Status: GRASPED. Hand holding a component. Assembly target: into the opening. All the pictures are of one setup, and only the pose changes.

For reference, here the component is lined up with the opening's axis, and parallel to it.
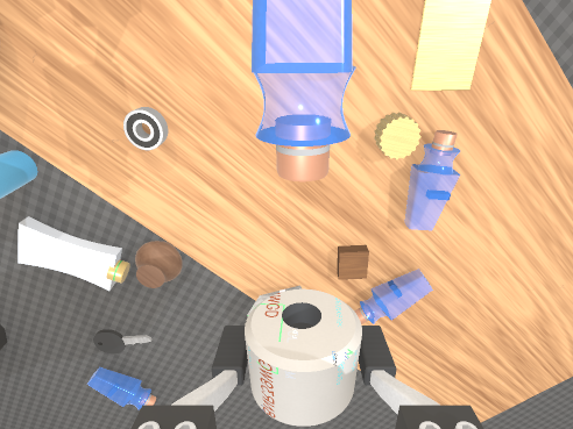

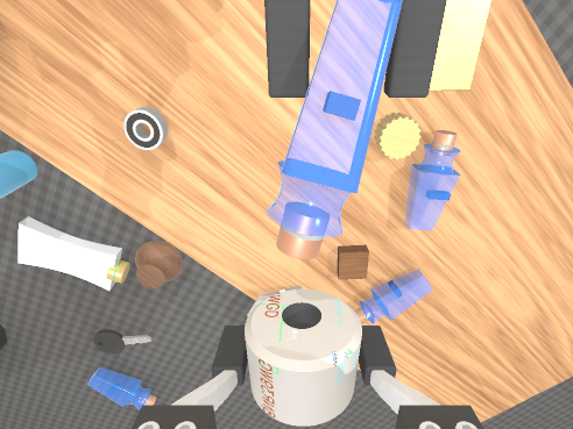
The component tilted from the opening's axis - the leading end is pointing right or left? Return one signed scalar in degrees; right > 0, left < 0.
-15

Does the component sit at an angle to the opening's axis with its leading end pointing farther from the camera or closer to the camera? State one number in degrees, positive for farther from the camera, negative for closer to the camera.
-8

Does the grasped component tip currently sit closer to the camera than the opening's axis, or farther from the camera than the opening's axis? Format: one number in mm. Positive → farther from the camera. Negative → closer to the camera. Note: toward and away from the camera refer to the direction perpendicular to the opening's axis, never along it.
2.4

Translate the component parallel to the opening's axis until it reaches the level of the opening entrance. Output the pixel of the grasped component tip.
[297, 310]

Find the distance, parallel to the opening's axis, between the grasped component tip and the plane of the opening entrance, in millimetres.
22.4 mm

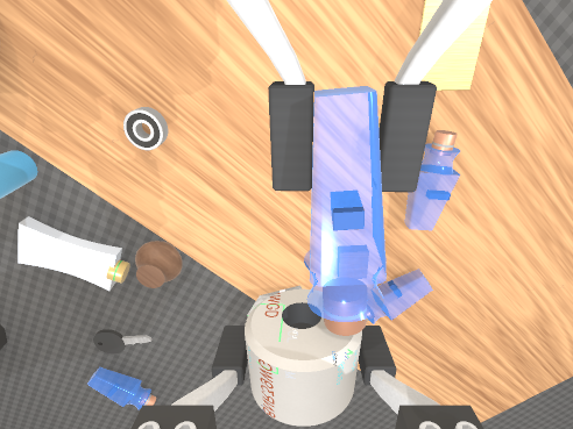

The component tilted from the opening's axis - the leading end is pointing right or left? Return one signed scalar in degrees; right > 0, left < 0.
5

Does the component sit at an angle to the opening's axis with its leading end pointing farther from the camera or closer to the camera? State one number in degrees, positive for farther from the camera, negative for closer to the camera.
-3

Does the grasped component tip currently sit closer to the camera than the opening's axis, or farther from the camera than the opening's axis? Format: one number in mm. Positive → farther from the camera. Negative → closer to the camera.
-4.9

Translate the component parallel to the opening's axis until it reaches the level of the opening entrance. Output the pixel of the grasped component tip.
[344, 328]

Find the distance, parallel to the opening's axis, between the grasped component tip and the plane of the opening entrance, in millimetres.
2.6 mm

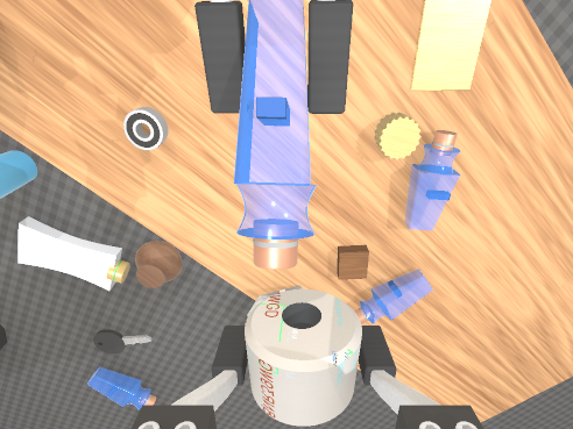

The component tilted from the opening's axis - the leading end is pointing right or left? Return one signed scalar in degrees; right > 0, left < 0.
-2

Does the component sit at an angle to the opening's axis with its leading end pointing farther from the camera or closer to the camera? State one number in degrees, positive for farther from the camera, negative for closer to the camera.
-19

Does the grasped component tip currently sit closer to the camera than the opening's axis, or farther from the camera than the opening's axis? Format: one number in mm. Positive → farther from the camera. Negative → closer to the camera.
-0.4

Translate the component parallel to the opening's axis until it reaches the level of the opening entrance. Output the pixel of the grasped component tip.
[277, 316]

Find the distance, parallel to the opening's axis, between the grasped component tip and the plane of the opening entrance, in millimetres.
19.6 mm

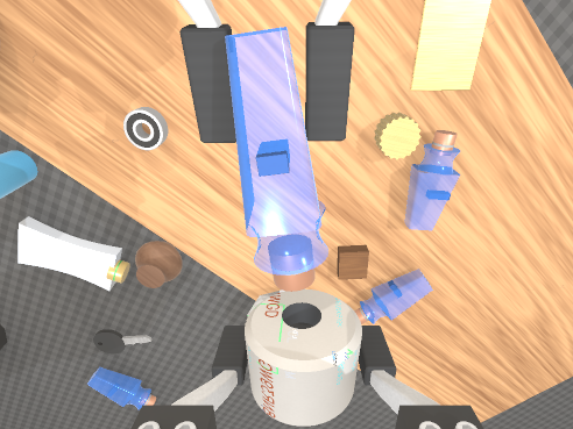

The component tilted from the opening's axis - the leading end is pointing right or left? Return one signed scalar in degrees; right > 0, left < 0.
7

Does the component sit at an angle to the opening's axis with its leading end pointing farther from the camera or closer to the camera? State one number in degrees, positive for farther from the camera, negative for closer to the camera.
-1

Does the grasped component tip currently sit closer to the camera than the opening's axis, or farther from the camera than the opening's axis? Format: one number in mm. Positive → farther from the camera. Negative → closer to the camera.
1.6

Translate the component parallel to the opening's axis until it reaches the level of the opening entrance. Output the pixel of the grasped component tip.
[295, 311]

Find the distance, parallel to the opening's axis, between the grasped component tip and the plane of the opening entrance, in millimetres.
12.6 mm

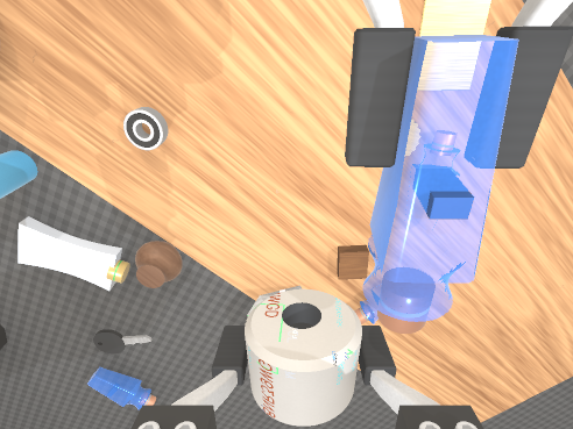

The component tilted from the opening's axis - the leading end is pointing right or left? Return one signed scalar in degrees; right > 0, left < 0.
1

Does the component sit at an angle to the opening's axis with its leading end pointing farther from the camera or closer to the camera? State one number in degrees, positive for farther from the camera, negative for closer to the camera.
2

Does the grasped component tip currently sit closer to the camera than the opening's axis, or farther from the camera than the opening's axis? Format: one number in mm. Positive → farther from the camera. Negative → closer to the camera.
-8.7

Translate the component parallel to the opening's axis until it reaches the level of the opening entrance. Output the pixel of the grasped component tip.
[394, 347]

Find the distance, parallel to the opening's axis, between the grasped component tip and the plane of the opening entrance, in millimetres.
11.2 mm

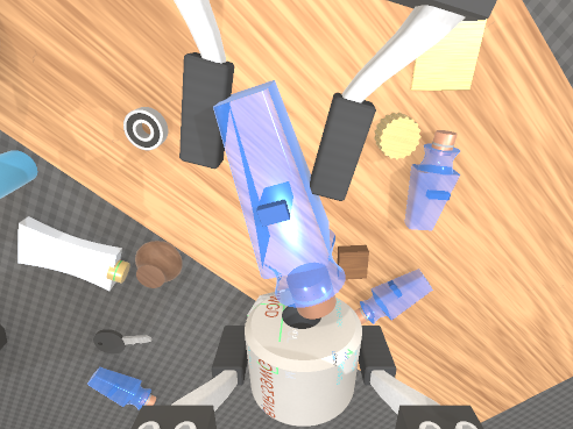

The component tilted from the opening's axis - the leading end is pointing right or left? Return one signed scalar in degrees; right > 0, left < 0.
16

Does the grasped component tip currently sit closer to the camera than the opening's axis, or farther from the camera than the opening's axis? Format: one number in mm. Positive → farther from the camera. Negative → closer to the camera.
-0.2

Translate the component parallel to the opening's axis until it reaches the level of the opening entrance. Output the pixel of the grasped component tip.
[316, 315]

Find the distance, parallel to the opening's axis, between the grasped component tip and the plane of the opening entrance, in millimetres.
4.2 mm

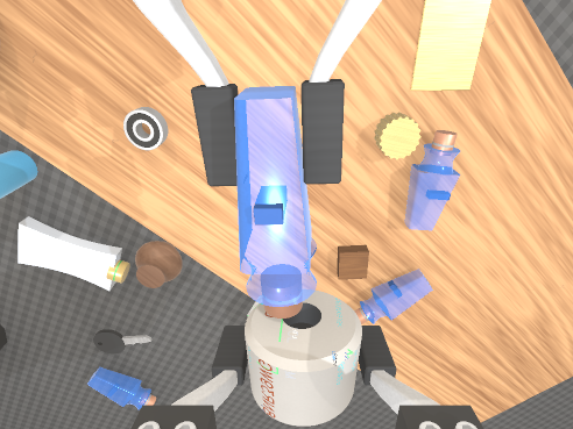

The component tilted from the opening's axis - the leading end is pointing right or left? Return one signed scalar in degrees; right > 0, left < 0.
2

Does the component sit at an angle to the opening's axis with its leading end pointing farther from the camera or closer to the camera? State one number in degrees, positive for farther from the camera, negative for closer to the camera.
1

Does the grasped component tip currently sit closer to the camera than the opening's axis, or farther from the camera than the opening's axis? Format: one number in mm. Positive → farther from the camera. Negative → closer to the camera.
2.6

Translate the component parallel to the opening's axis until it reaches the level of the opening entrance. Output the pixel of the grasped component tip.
[283, 310]

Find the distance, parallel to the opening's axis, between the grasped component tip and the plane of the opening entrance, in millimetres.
1.7 mm
